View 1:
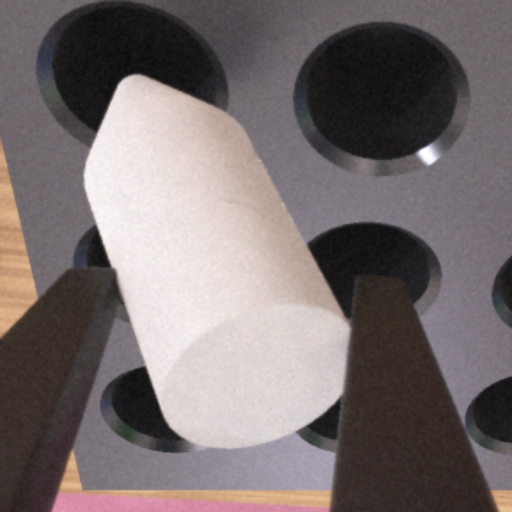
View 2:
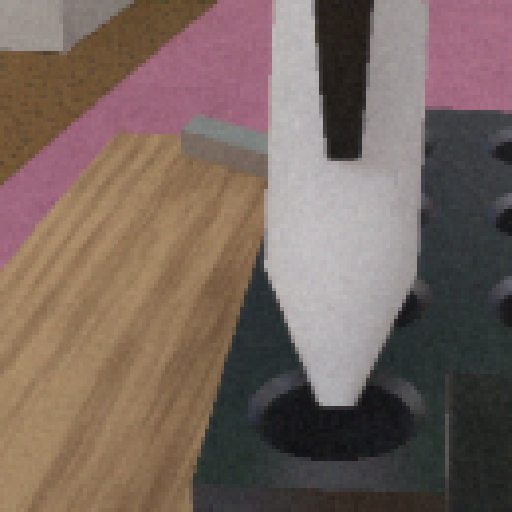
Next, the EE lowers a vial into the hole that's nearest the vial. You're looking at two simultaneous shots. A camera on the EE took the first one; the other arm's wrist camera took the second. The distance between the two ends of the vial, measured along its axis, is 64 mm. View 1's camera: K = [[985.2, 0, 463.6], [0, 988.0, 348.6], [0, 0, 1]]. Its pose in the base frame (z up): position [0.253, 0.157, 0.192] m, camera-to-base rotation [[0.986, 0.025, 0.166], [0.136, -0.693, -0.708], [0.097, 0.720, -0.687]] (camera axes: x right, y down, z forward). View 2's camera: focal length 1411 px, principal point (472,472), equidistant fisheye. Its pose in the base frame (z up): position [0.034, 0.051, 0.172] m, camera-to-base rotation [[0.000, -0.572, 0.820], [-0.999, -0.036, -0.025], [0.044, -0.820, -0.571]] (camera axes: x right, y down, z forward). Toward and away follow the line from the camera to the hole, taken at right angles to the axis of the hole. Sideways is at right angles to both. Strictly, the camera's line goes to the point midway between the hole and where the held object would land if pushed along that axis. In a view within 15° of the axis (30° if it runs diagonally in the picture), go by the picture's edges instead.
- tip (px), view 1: (136,92)
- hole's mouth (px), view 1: (134,87)
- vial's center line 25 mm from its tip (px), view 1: (178,186)
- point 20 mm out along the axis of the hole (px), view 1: (116,162)
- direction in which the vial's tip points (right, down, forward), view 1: [-0.43, -0.69, 0.58]
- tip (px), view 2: (337,402)
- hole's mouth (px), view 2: (336,410)
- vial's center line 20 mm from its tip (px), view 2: (340,279)
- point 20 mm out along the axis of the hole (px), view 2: (335,301)
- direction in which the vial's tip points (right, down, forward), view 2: [-0.05, 0.97, 0.25]
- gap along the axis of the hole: 1.2 mm
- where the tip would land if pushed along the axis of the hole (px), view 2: (337,408)
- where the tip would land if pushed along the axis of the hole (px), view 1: (137,87)
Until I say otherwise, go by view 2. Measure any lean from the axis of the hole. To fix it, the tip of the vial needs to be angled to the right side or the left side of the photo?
It needs to be angled to the right side.
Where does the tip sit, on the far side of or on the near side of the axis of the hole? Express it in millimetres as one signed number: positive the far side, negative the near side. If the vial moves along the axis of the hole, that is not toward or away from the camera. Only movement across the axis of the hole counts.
0.4
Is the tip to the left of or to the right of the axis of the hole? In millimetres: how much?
0.1 mm right
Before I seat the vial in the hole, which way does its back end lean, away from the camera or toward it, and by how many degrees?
Away from the camera, by 20 degrees.
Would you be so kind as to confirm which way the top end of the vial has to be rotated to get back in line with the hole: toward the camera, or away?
Toward
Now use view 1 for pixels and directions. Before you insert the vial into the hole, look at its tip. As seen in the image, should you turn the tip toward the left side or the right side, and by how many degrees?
The right side, 19 degrees
